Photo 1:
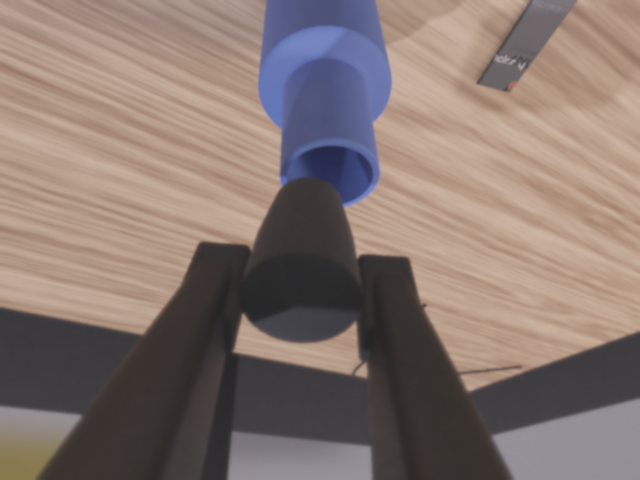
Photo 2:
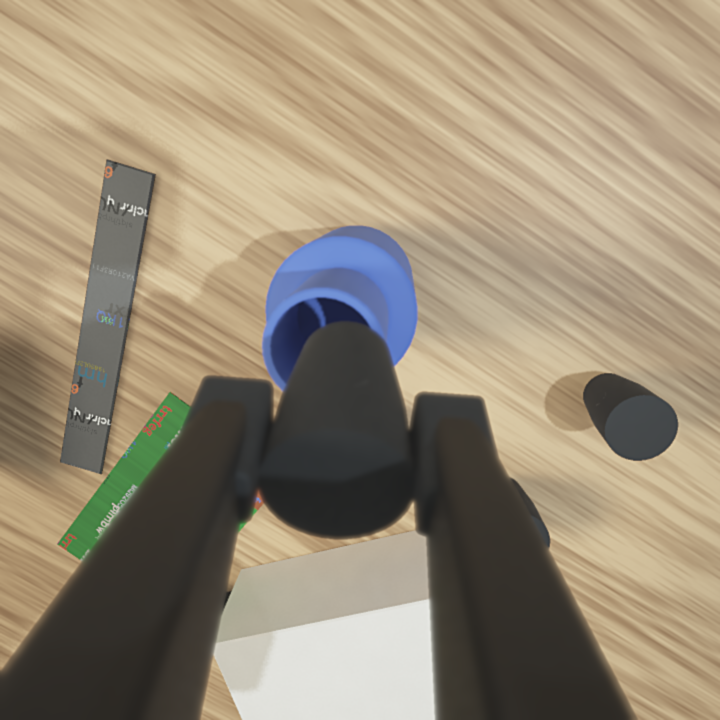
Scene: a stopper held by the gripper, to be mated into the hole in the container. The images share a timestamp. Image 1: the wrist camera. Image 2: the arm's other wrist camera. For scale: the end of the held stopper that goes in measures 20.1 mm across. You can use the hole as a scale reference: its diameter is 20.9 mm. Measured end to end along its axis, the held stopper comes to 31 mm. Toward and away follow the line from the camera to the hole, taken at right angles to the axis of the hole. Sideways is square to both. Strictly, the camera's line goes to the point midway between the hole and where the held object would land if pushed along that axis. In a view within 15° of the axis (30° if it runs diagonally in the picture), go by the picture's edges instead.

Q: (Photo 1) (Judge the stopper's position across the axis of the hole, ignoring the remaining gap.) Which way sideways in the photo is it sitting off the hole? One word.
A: left
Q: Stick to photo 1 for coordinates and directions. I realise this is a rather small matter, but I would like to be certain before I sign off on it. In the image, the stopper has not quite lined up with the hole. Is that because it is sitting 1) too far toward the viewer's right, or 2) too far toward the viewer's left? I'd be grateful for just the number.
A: 2
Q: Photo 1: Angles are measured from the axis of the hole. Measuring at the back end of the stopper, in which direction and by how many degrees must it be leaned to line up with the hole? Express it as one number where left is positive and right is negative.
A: -2.1°
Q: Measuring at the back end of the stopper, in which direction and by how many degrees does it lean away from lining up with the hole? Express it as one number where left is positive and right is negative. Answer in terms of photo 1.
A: +2.1°
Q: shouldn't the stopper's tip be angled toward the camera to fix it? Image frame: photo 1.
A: yes
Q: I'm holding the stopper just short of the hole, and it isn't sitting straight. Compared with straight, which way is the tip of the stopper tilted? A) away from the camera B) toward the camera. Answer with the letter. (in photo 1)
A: A
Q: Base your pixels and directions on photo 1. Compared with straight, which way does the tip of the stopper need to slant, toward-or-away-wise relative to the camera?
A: Toward the camera
